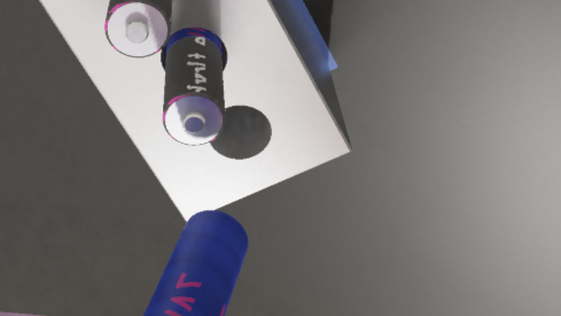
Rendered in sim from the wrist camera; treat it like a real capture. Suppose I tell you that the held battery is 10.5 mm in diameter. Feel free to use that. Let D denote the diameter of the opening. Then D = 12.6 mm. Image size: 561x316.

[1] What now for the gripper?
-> Swing the held battery's back end 16° to the right and 2° further from the camera, pivoting on its leading end. Move the held battery 5 mm to the right and 3 mm further from the camera. Then slide it straight in.
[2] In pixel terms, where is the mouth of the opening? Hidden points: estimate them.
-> (239, 132)
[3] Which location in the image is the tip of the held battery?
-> (216, 236)
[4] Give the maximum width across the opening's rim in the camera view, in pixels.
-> 65 px
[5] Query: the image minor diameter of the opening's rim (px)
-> 54 px
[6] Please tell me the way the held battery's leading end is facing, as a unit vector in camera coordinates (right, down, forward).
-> [0.28, -0.37, 0.88]
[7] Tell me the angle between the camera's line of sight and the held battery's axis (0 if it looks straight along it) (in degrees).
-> 41°
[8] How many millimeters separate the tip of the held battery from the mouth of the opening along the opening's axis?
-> 33 mm
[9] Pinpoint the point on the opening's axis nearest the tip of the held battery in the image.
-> (249, 250)
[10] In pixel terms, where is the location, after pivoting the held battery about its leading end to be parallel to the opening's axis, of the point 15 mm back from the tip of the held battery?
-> (219, 306)
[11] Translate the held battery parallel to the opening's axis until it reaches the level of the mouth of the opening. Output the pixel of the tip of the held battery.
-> (212, 120)
